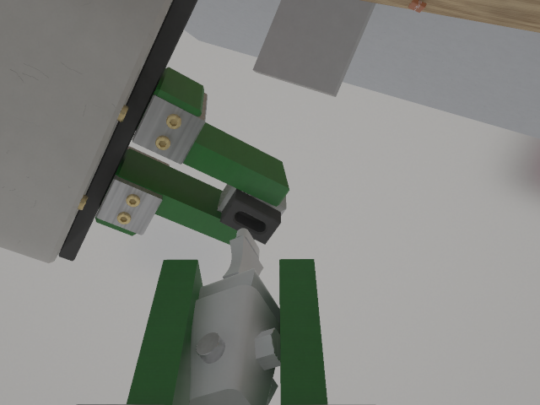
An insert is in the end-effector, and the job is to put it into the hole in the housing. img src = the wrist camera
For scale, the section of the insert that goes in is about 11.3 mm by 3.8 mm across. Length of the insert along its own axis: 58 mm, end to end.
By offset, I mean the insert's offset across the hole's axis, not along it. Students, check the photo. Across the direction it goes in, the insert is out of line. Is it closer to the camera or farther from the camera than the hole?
Closer

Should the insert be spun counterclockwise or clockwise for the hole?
Counterclockwise

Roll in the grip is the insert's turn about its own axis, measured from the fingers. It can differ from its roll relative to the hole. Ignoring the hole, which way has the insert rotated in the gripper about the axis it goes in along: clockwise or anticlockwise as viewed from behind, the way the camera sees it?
anticlockwise

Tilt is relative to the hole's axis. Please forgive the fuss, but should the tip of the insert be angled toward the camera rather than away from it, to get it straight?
No

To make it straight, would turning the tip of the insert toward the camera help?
No

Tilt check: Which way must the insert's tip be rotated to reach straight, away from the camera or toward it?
The tip must be rotated 3° away from the camera.
